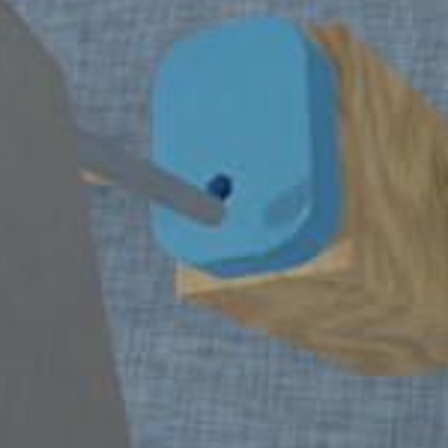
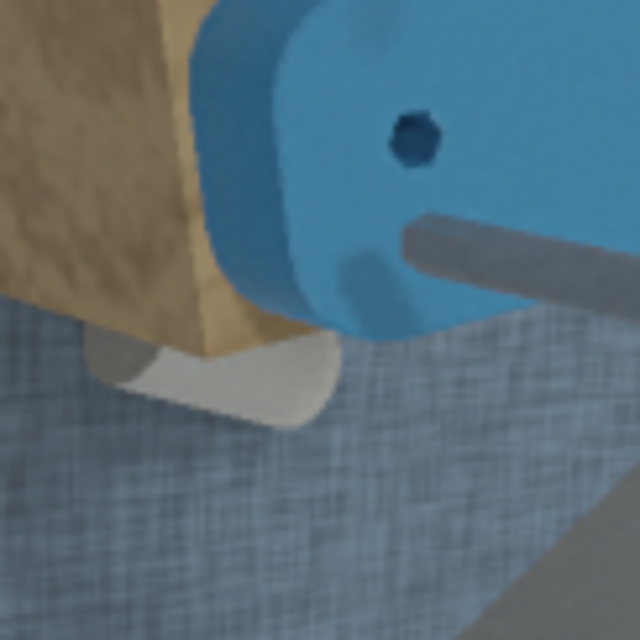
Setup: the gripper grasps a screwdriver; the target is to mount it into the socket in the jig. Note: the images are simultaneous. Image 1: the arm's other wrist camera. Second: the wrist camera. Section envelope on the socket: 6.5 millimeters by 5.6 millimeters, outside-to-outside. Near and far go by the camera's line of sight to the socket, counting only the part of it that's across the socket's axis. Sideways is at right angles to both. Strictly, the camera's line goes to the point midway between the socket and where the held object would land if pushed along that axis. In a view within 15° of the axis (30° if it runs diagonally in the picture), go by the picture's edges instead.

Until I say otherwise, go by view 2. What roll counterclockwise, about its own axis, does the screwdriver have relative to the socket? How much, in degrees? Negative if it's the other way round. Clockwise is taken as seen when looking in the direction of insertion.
16

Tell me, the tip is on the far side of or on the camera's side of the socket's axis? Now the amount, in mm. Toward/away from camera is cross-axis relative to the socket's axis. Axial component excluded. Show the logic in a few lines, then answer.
View 2: tip at [422, 242], socket at [417, 140]
View 1: tip at [214, 213], socket at [219, 187]
Let g be the gap along the axis, d the offset away from view 2's camera, and s the offset downward in view 2
s ≈ 9.8 mm
In view 2 it looks 2.5 mm out along the axis: 0.62 g + 0.78 d - 0.02 s = 2.5
In view 1 it looks 4.7 mm across the axis (down is positive): -0.97 d - 0.23 s = 4.7
Solving: g = 13.4 mm, d = -7.2 mm
Answer: 7.2 mm to the camera's side
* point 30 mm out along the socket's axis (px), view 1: [139, 141]
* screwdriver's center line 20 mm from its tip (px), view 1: [155, 184]
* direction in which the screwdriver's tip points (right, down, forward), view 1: [0.52, 0.31, 0.79]
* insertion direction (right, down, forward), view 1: [0.49, 0.32, 0.81]
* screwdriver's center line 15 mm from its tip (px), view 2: [528, 265]
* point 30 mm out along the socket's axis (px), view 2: [625, 191]
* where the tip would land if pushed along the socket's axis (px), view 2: [333, 218]
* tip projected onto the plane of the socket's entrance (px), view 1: [247, 231]

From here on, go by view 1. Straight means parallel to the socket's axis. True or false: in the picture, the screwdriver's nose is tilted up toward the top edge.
True

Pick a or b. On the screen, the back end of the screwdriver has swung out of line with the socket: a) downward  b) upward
a
